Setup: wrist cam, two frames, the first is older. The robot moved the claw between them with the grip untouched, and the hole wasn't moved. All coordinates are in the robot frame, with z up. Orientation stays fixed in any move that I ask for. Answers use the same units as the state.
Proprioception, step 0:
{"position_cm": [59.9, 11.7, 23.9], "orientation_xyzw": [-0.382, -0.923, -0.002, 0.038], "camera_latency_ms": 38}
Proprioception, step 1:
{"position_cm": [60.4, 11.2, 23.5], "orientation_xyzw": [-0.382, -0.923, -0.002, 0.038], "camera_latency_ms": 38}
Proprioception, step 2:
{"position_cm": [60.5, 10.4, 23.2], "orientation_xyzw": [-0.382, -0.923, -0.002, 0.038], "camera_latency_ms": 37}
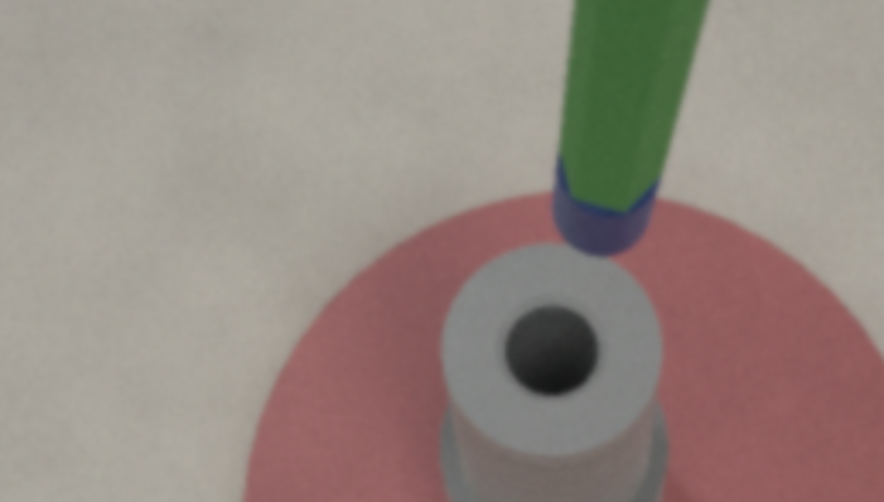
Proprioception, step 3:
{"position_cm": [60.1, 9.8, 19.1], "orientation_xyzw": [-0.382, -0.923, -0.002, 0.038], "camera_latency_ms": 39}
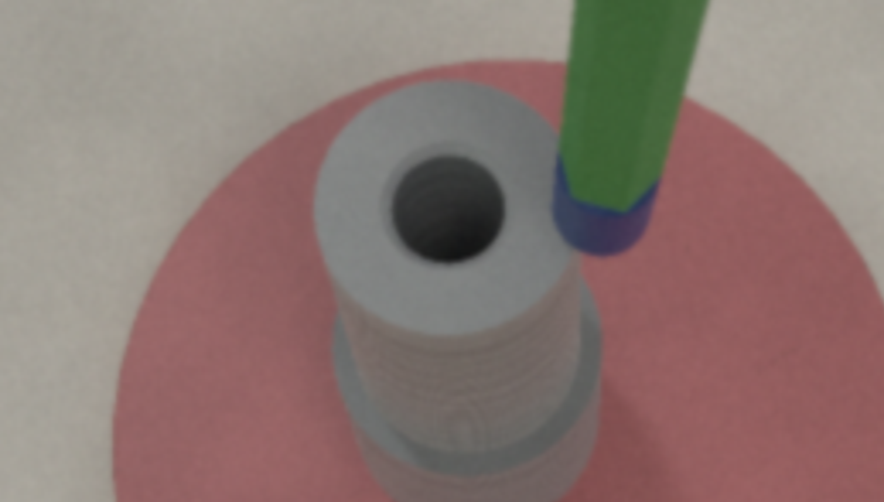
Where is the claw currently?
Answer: [60.1, 9.8, 19.1]

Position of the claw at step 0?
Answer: [59.9, 11.7, 23.9]
